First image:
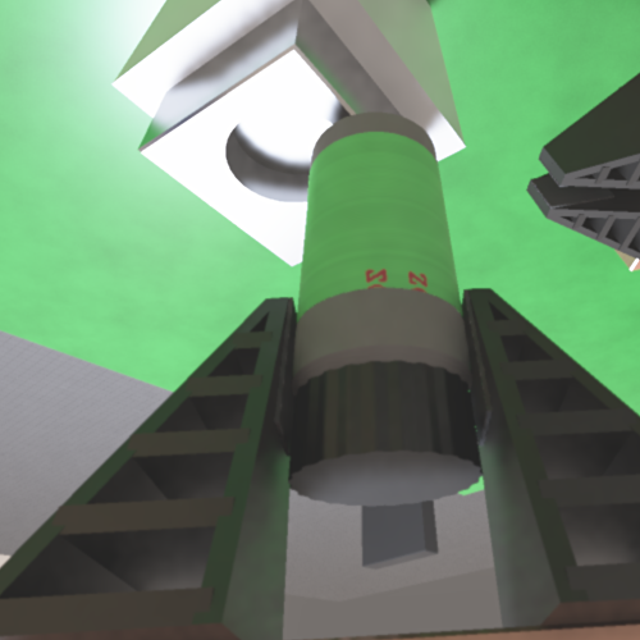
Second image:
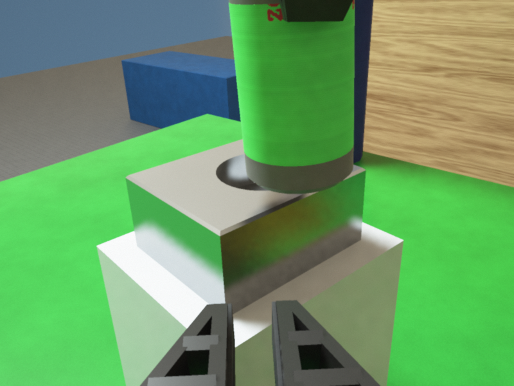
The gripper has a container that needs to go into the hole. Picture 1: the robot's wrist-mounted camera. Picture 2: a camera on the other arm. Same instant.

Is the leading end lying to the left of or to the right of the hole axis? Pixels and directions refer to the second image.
Right
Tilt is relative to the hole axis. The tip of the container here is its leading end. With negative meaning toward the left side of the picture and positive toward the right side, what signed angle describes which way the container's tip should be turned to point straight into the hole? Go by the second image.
-3°
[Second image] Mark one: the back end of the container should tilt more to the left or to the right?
right
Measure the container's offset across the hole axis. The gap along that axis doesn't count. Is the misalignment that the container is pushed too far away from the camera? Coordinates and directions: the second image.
No
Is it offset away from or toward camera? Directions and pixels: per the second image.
Toward
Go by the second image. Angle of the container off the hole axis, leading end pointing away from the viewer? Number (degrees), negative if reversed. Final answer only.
0
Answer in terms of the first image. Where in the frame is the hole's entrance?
(288, 159)
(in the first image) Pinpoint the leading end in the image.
(373, 155)
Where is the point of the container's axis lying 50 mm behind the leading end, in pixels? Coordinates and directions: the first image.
(381, 351)
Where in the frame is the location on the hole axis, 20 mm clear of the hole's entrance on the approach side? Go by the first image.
(280, 215)
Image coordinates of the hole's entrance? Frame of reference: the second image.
(265, 169)
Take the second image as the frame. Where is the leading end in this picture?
(299, 173)
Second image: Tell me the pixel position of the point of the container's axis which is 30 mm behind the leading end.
(294, 66)
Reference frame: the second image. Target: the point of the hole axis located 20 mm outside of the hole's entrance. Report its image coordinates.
(263, 110)
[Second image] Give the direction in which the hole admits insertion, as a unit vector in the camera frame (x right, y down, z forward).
[0.03, 0.90, 0.44]
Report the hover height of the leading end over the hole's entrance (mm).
7.5 mm
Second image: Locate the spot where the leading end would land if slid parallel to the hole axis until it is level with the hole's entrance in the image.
(299, 197)
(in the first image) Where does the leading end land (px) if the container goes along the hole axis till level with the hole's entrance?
(373, 136)
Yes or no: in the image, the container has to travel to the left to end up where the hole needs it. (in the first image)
Yes
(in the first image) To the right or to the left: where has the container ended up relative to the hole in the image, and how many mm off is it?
To the right, 21.3 mm
